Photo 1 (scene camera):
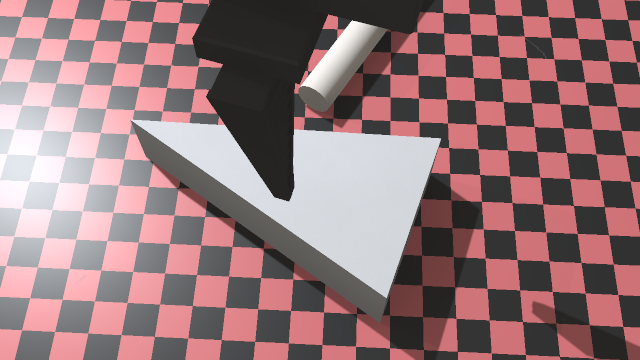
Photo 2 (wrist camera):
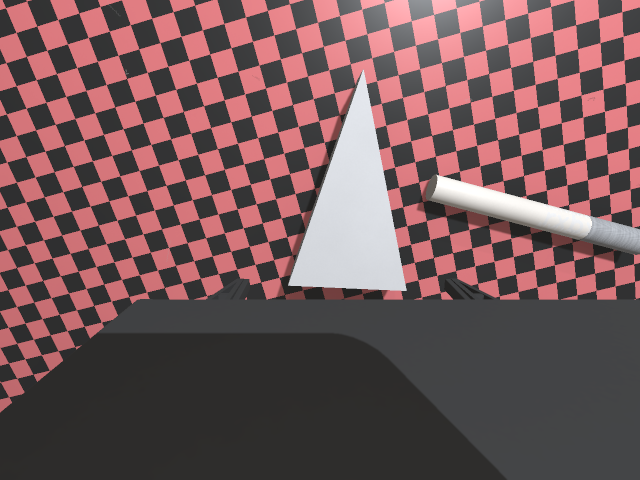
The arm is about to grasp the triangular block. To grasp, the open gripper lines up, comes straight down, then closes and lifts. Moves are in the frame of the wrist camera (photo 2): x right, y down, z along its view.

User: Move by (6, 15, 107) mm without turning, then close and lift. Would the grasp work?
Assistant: No

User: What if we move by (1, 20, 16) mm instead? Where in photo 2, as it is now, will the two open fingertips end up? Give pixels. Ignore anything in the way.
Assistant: (261, 329) and (433, 329)

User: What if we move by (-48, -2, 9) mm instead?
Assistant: (126, 276) and (308, 276)

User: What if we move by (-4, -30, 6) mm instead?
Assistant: (243, 200) and (428, 200)

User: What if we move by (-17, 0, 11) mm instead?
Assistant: (210, 280) and (389, 280)
